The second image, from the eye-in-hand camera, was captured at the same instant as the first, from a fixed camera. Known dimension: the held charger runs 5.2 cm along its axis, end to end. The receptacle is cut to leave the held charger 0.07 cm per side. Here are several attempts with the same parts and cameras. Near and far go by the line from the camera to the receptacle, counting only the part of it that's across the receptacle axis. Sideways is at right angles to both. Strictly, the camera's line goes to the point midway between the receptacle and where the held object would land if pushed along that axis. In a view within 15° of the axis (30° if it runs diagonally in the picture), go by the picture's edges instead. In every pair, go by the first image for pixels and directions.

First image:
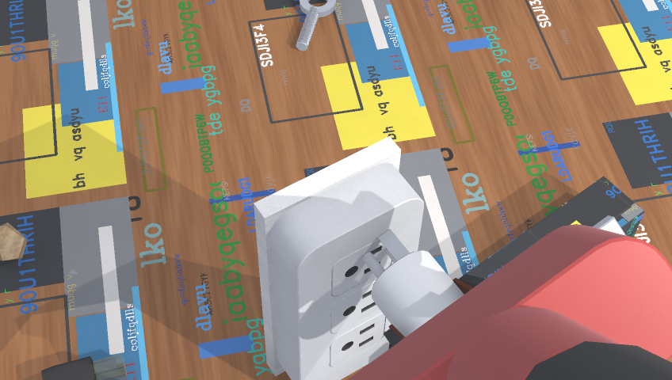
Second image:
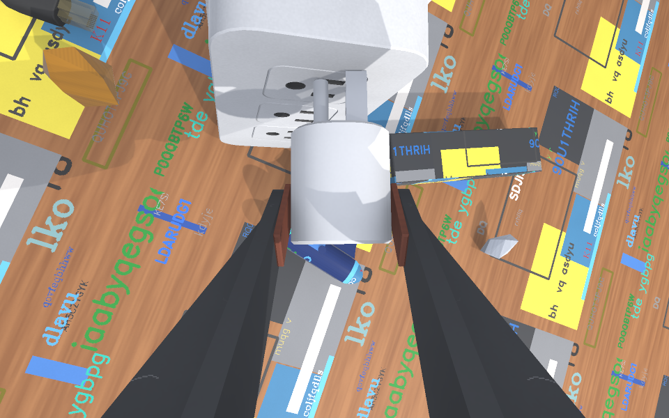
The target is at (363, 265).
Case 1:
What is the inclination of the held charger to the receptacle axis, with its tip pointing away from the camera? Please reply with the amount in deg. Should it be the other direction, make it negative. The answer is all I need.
3
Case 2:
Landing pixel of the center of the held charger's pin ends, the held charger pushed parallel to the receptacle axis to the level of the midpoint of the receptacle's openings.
(376, 245)
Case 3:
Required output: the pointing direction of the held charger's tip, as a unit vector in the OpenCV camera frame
[-0.53, -0.66, 0.53]

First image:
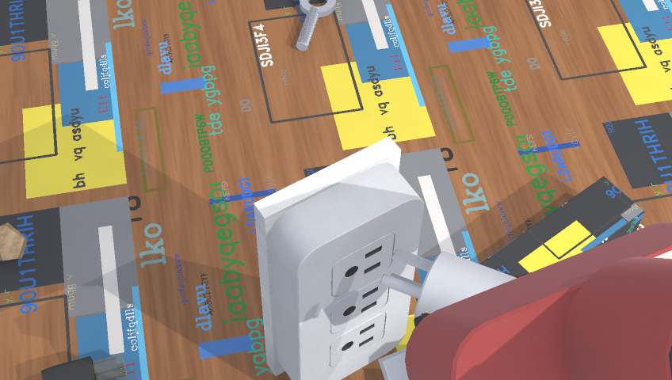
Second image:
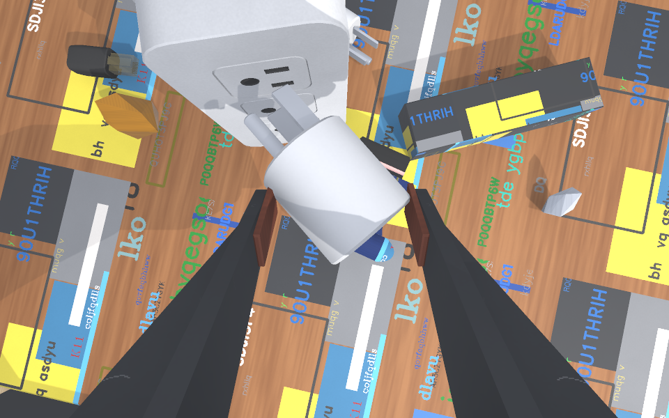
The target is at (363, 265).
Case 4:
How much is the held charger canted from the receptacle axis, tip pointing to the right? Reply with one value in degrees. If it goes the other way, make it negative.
-31
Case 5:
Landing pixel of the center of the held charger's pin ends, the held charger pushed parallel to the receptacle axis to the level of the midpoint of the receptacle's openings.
(365, 243)
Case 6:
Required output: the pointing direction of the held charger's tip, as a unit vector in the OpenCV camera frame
[-0.91, -0.33, 0.26]

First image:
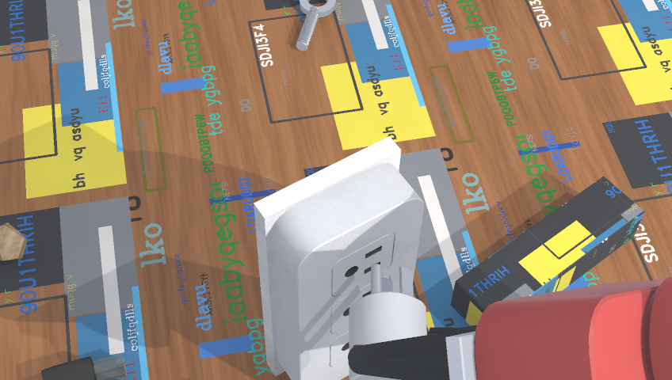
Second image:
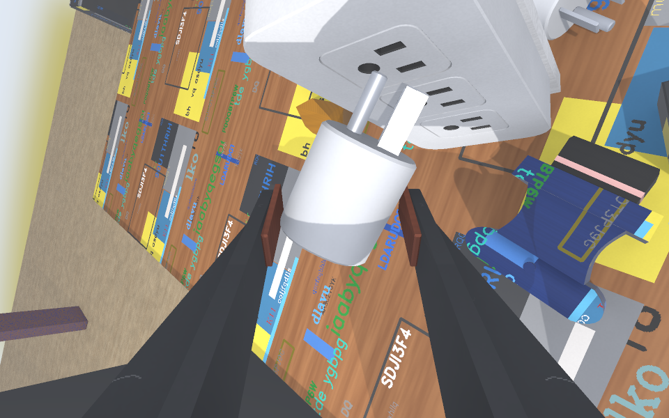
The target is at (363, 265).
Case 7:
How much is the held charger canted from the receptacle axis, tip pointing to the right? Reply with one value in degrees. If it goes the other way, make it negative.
32
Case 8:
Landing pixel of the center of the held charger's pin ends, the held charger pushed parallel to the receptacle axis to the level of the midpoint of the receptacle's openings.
(375, 255)
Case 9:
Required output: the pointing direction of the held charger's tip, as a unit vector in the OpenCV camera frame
[0.01, -0.84, 0.54]

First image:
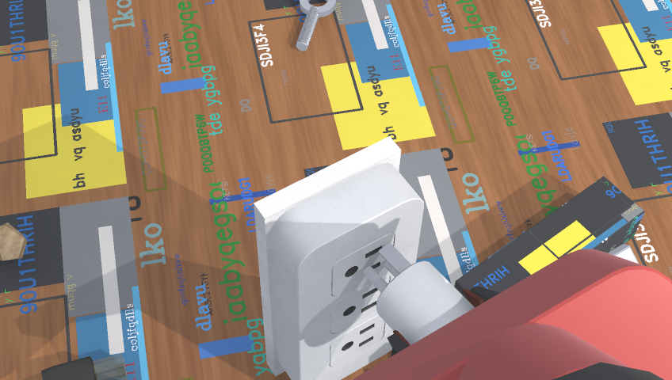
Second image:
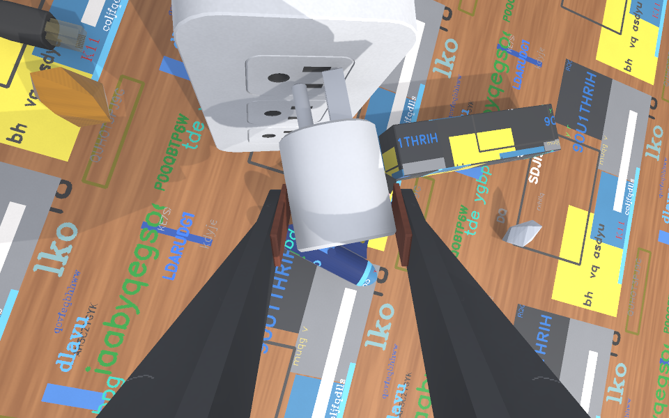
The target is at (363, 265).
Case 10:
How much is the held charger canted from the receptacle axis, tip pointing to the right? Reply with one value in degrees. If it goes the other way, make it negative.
-6
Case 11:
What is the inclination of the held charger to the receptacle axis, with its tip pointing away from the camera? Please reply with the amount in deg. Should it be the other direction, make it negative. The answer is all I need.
1
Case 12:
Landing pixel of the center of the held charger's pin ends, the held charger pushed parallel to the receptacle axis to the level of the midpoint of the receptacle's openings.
(374, 257)
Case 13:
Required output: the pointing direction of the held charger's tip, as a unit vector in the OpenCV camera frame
[-0.61, -0.62, 0.50]

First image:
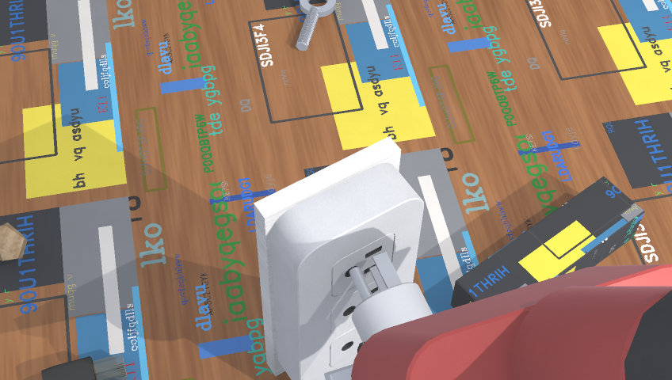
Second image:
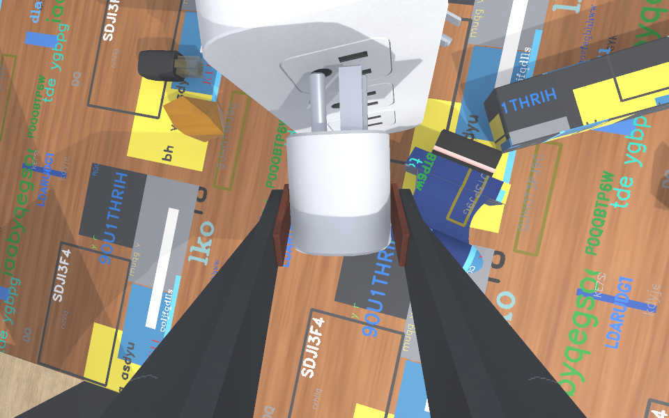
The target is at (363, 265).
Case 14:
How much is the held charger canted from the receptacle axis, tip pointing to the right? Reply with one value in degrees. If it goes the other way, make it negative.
11
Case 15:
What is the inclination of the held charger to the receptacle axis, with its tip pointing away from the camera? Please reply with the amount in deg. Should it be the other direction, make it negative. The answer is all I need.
-6
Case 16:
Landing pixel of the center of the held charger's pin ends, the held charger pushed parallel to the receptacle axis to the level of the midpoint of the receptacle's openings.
(362, 259)
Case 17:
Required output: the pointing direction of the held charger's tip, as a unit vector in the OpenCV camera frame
[-0.40, -0.83, 0.39]

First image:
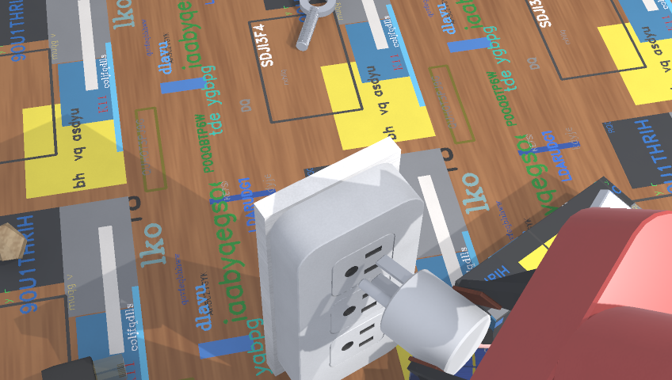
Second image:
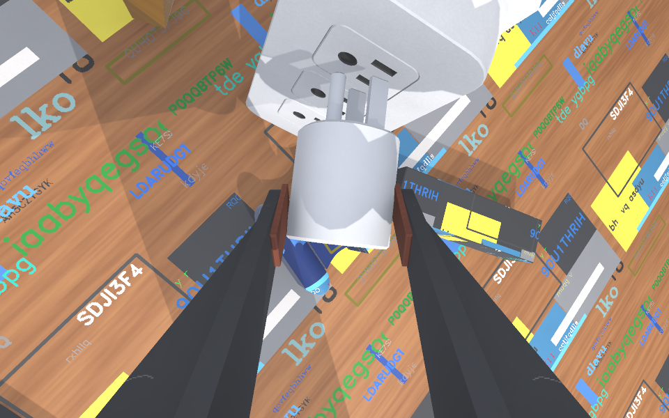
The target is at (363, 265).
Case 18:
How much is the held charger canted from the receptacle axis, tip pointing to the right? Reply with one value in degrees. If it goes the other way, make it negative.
-15
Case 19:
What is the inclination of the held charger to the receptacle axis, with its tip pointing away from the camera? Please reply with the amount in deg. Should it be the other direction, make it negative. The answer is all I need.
-6
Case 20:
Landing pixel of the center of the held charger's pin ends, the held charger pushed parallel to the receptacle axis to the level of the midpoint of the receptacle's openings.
(359, 261)
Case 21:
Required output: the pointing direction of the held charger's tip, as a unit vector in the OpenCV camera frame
[-0.75, -0.54, 0.38]
